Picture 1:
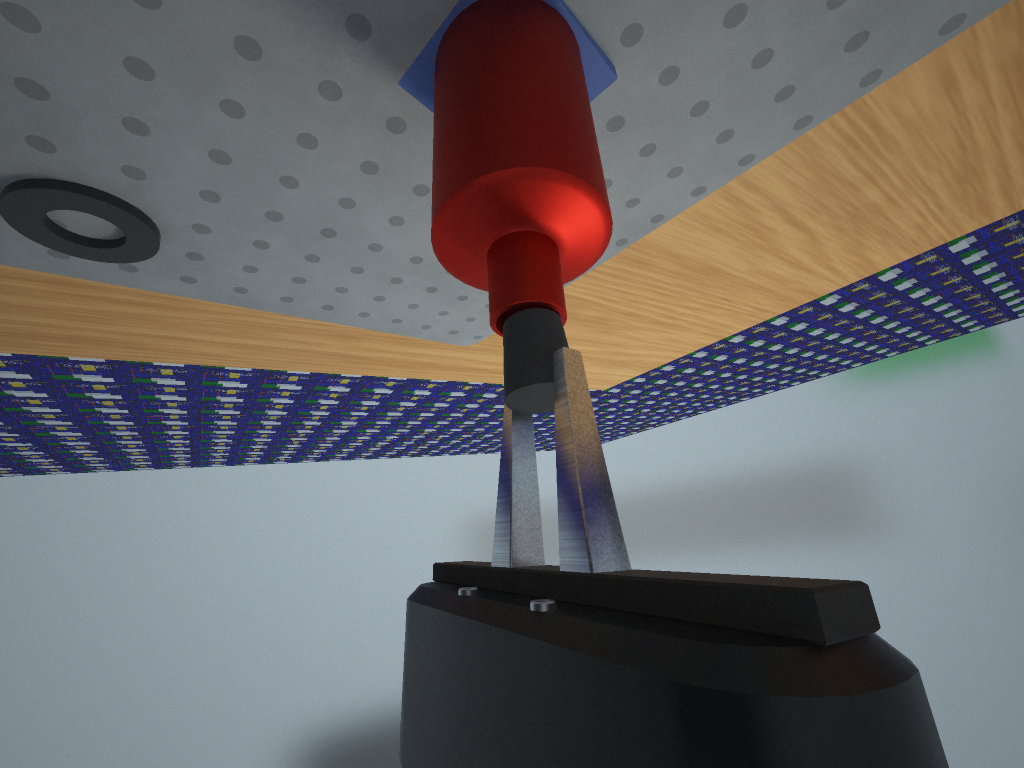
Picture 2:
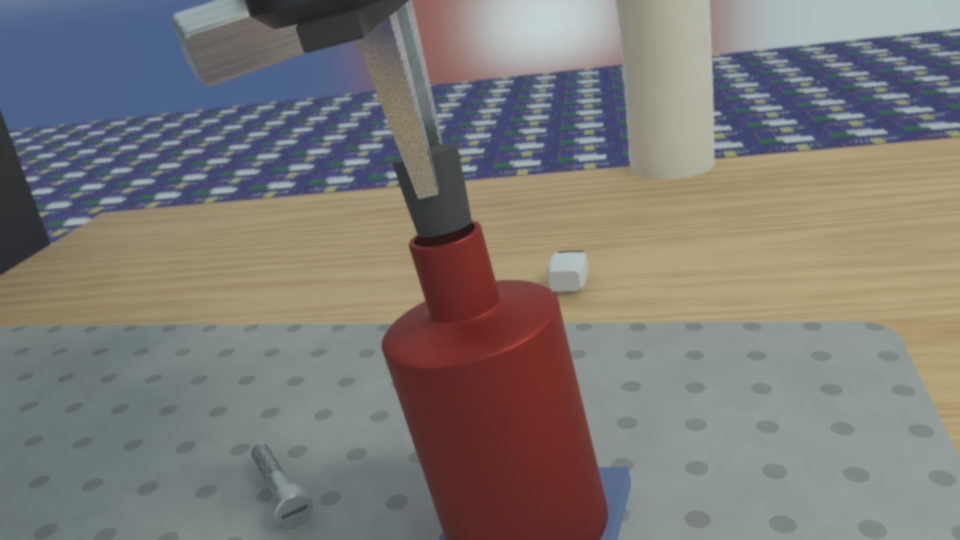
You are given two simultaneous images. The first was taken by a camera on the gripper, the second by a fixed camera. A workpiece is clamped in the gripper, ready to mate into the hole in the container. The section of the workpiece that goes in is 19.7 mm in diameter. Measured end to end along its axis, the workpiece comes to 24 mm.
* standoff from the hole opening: 1.7 mm
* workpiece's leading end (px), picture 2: [444, 227]
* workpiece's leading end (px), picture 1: [532, 325]
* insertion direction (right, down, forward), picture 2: [0.24, 0.90, 0.35]
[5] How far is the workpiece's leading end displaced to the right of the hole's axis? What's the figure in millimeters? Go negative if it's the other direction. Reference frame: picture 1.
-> +1.1
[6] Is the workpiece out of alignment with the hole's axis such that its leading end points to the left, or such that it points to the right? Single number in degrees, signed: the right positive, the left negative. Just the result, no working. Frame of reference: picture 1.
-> -2.1
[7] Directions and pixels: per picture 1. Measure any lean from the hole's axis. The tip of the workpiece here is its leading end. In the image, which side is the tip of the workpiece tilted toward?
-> Left
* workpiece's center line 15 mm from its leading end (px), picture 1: [538, 369]
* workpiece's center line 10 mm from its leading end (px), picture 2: [436, 197]
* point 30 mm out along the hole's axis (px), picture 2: [418, 142]
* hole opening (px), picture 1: [528, 322]
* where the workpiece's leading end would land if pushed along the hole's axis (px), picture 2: [446, 232]
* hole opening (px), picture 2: [444, 233]
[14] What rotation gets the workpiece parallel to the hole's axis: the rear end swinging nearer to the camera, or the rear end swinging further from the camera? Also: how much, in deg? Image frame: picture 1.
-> 3.0° further
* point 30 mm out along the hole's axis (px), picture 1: [536, 416]
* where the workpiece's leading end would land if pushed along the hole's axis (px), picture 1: [532, 320]
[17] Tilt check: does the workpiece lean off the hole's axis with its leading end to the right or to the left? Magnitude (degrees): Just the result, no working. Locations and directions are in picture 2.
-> 0.7° left
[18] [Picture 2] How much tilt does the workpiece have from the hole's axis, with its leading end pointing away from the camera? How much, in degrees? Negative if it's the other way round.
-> -3.6
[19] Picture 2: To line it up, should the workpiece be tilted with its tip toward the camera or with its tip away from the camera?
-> Tilt it 3.6° with its tip away from the camera.
